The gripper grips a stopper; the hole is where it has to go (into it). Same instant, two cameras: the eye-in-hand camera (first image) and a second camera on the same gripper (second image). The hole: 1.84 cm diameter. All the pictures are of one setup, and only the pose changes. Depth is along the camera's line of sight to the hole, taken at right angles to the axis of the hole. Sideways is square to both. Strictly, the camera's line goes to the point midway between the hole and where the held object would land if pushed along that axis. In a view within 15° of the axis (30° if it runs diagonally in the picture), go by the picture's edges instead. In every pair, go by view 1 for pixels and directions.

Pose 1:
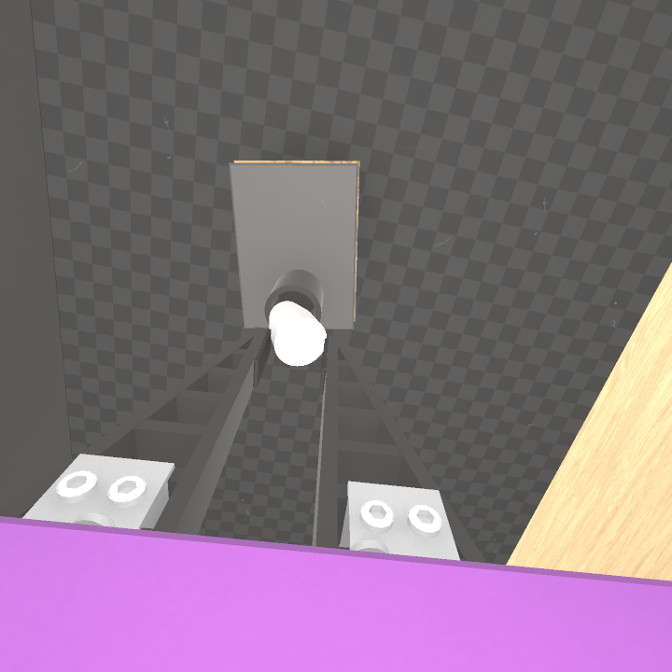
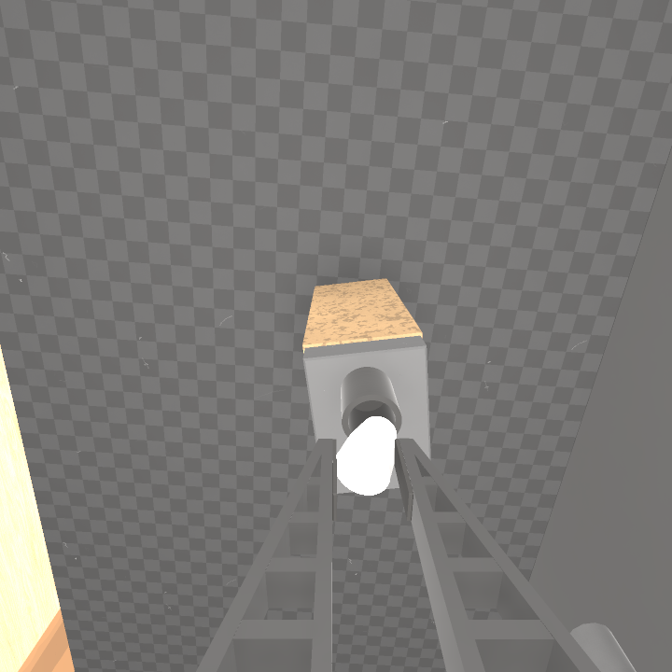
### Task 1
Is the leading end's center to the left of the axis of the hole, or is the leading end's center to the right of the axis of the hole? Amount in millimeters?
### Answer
Left, 2.1 mm
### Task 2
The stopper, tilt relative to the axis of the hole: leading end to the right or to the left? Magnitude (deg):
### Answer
Left, 20°
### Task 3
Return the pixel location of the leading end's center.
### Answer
x=286, y=316
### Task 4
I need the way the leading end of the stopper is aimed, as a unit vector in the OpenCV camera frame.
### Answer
[-0.32, -0.42, 0.85]

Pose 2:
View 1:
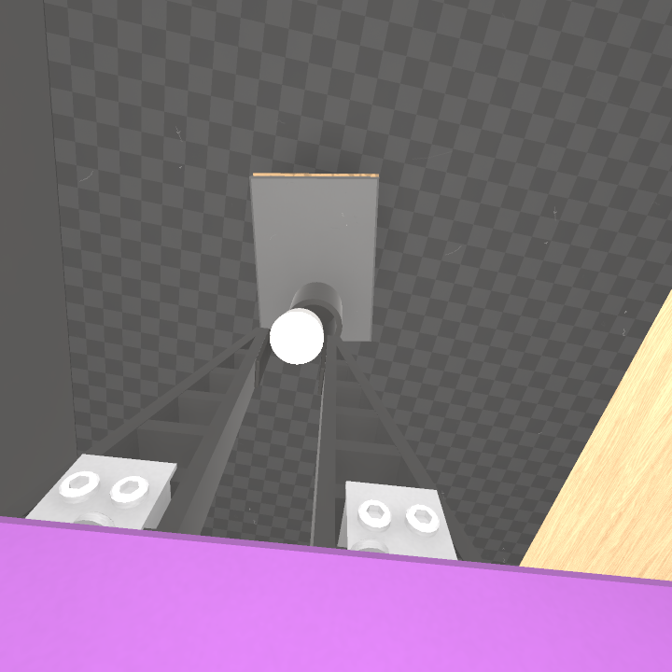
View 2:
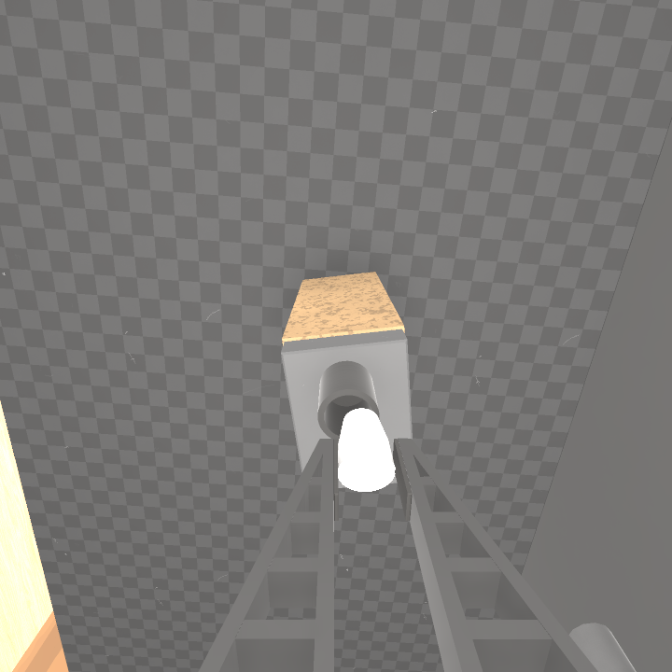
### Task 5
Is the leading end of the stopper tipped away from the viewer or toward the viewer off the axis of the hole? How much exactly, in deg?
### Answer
Away, 10°
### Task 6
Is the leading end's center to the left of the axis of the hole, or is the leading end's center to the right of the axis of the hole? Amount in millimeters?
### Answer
Left, 4.6 mm
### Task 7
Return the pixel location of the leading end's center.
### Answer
x=302, y=325
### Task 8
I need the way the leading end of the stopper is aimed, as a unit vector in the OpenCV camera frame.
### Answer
[0.01, -0.21, 0.98]

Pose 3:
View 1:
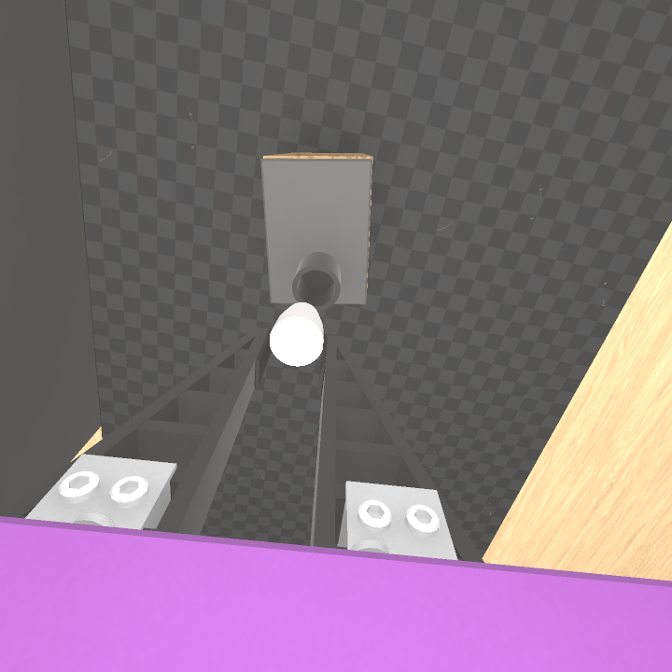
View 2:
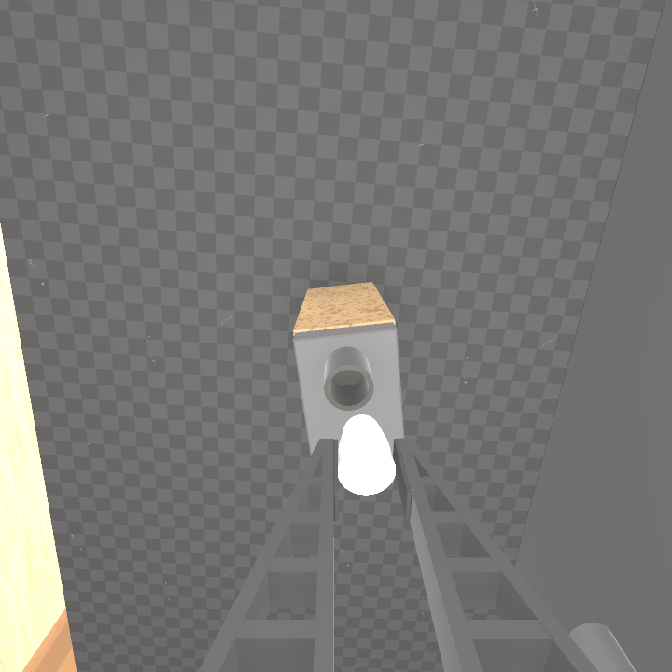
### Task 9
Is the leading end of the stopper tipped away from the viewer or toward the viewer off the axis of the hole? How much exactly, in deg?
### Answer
Away, 2°
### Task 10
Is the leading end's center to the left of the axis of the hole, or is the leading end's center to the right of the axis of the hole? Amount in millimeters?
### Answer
Left, 3.3 mm
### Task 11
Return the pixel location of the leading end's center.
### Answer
x=302, y=318
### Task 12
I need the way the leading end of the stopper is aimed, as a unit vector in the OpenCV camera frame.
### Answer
[0.02, -0.40, 0.92]

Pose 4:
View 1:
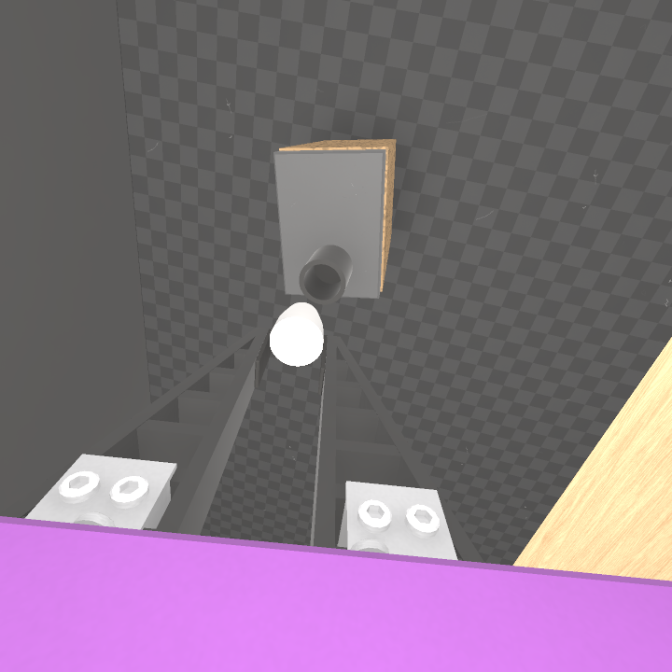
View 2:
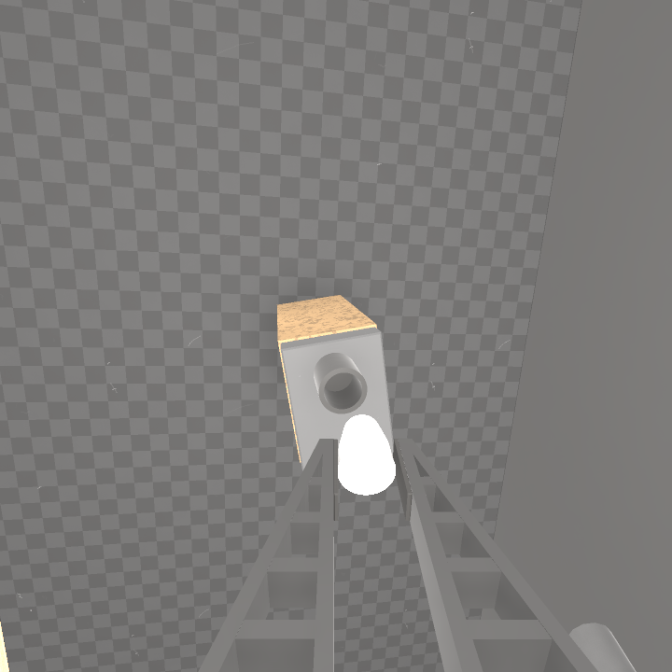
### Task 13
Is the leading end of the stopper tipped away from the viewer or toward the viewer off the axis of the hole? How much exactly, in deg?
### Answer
Away, 9°
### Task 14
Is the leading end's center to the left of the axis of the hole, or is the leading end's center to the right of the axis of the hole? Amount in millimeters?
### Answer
Left, 0.1 mm
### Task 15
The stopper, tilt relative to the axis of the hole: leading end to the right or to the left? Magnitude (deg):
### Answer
Left, 6°
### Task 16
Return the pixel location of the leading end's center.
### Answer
x=302, y=318
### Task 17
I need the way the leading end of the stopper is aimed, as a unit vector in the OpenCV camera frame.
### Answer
[0.02, -0.40, 0.92]

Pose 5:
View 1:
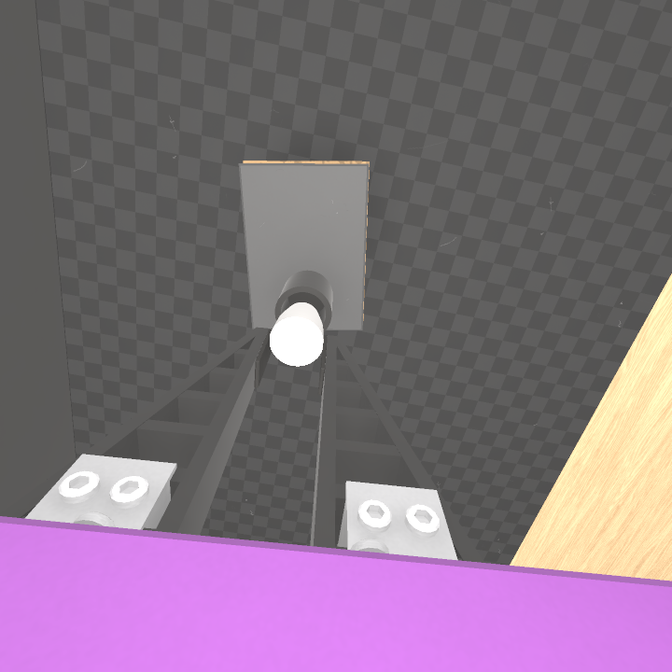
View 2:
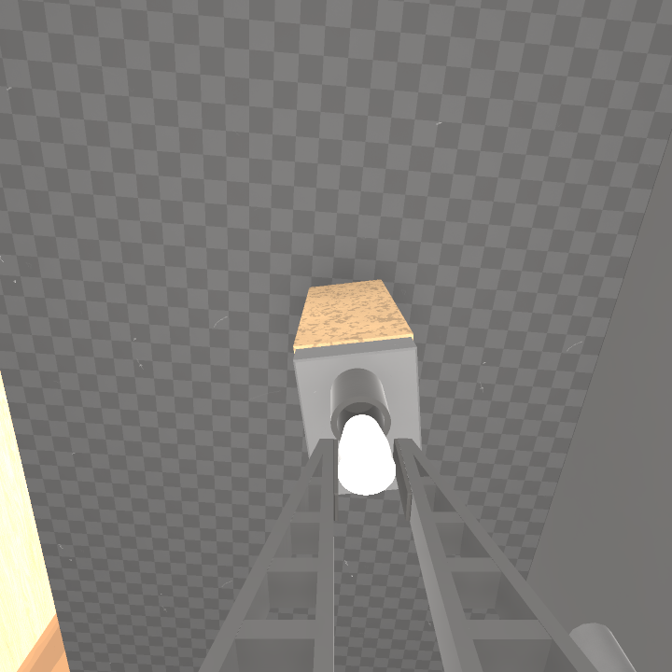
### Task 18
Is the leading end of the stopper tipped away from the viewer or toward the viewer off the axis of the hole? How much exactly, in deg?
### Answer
0°
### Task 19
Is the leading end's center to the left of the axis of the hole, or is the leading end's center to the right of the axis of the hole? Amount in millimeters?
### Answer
0.0 mm
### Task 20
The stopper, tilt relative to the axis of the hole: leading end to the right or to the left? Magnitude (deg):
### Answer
0°
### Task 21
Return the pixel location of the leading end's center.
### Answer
x=302, y=318
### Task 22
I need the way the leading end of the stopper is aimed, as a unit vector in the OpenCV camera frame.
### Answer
[0.02, -0.40, 0.92]

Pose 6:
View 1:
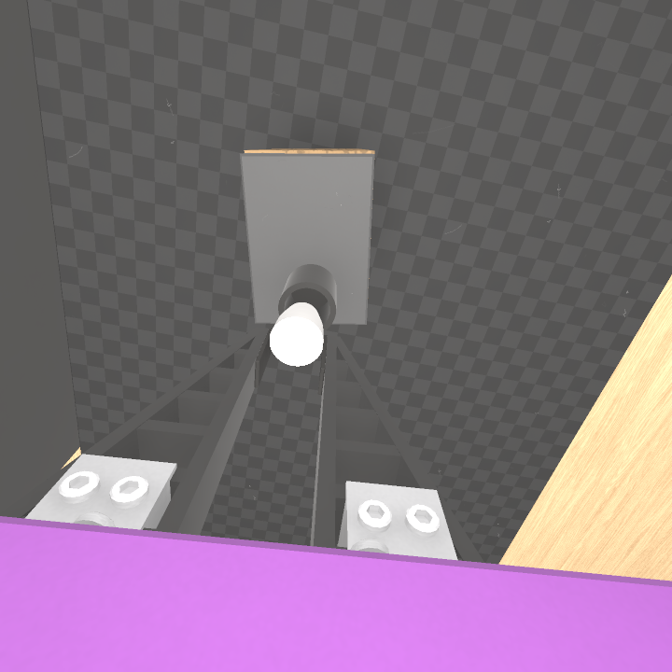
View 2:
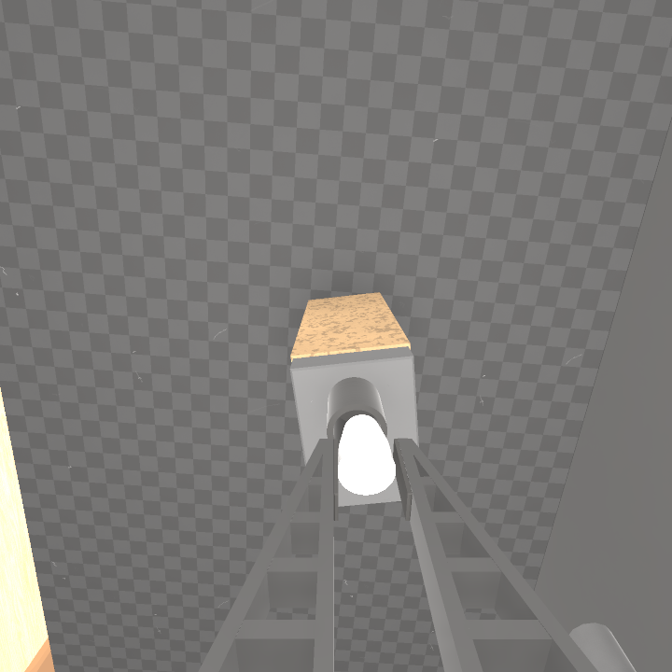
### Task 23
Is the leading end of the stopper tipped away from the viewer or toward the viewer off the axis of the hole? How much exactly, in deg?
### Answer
Away, 2°
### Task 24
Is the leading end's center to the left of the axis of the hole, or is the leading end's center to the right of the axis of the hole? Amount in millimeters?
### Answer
Left, 1.2 mm
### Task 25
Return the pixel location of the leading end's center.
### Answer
x=302, y=318
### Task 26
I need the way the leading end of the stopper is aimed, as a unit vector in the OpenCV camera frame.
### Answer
[0.02, -0.40, 0.92]
